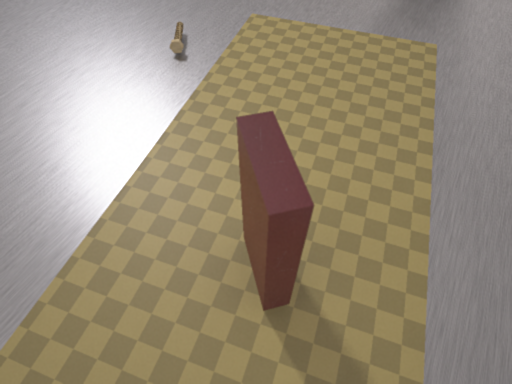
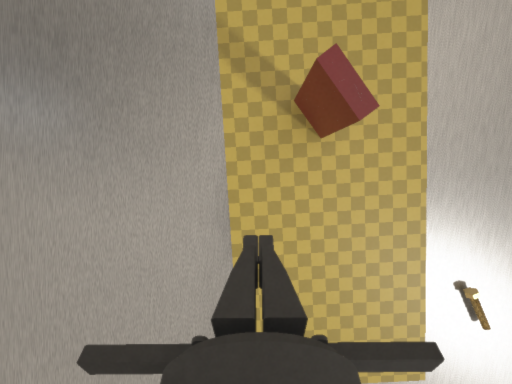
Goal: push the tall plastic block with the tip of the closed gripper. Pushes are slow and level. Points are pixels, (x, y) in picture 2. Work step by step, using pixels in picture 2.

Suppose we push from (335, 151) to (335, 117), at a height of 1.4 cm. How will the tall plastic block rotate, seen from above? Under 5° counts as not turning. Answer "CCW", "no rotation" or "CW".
Center of mass: (326, 102)
Looking along the push, its line passes 1.8 cm right of the center of mass.
Pushing on the right turns it counterclockwise.
Answer: CCW
